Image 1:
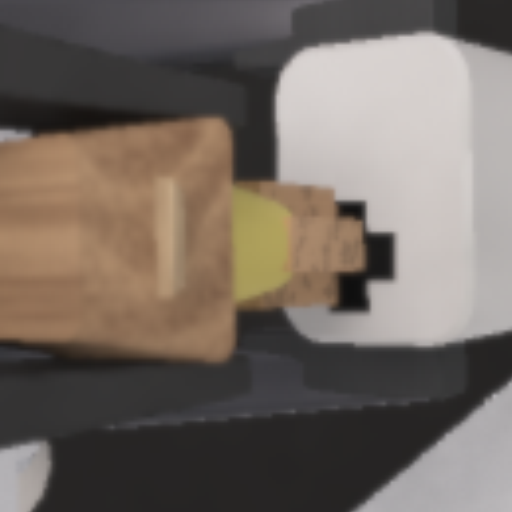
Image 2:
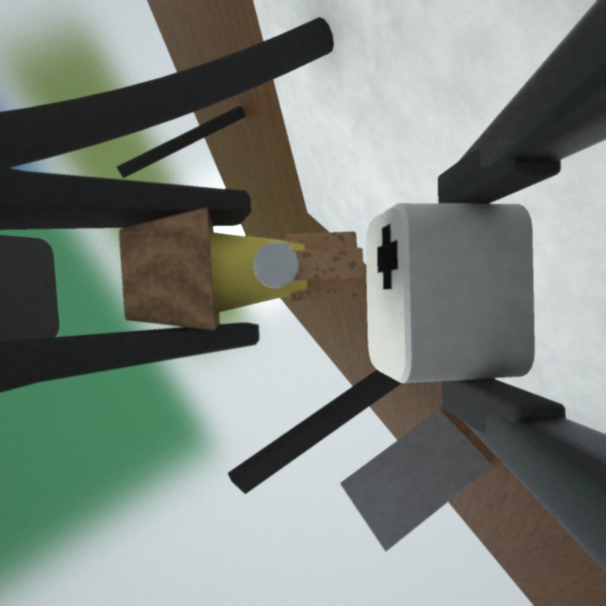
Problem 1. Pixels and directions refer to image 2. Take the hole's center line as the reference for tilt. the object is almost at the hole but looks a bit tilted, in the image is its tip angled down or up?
its tip is angled up.
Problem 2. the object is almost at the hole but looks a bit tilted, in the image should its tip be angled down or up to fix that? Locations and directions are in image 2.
its tip should be angled down.
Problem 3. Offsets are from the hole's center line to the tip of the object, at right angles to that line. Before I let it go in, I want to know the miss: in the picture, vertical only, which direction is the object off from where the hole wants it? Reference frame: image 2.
Down
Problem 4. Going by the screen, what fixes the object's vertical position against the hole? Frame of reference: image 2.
Bring it higher
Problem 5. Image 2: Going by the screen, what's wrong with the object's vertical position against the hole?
It's low
